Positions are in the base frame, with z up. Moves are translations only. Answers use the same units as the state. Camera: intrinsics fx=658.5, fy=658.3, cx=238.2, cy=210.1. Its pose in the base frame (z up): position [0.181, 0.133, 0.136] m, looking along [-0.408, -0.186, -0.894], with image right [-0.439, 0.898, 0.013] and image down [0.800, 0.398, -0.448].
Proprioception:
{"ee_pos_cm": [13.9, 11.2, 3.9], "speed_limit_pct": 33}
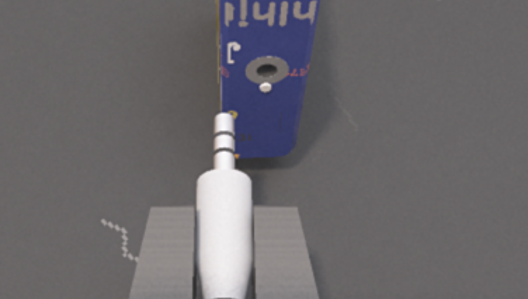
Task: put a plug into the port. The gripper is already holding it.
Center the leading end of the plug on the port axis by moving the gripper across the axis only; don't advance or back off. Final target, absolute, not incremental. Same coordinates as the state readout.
[13.5, 11.9, 4.1]
